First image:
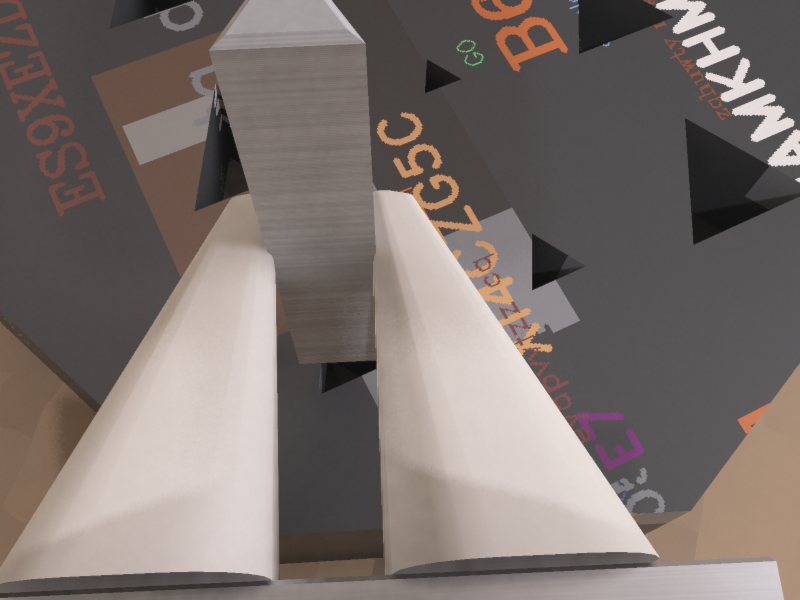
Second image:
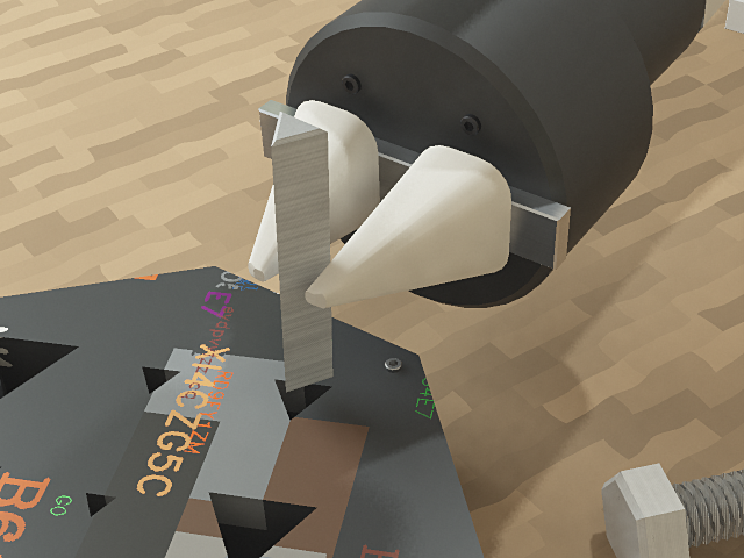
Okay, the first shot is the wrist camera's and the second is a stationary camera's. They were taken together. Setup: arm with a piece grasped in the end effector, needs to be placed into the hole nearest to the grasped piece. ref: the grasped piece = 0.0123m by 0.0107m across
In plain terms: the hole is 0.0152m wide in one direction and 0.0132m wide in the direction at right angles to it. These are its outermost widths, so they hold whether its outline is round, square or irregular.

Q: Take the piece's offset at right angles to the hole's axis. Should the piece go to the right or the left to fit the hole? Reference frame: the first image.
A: It should go to the right.
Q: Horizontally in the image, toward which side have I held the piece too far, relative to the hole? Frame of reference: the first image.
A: The left.
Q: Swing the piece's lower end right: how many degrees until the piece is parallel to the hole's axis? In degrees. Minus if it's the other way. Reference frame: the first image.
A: -4
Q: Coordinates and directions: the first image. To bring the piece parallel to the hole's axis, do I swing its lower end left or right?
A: Left
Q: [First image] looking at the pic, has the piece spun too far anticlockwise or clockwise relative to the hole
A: clockwise
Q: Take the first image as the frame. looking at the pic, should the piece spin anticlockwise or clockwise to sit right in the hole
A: anticlockwise
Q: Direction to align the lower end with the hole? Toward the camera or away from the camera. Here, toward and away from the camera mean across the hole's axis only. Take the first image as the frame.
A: Away
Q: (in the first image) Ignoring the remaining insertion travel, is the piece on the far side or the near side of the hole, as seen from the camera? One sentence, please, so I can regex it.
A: It is on the near side.
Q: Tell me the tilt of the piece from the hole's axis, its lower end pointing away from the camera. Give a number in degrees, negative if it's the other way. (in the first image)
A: -1
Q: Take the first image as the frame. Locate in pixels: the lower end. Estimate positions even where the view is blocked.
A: (340, 341)
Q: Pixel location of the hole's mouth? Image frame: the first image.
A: (350, 352)
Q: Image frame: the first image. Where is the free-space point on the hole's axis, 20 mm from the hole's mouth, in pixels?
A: (352, 303)
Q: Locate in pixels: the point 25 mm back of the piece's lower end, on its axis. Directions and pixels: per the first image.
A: (328, 271)
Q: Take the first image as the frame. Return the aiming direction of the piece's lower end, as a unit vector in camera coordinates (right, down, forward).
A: [0.00, 0.39, 0.92]
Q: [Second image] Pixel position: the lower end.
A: (304, 376)
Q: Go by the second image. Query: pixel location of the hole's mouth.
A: (299, 395)
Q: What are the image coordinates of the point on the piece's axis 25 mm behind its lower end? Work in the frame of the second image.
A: (300, 303)
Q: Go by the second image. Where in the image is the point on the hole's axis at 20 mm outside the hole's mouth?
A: (292, 336)
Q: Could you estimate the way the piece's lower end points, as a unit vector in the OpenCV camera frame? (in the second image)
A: [0.00, 0.72, 0.69]
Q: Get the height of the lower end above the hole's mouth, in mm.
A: 7
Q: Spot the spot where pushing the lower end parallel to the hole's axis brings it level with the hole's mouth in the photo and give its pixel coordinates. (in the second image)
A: (305, 396)
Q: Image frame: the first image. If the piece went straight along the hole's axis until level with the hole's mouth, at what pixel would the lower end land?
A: (339, 356)
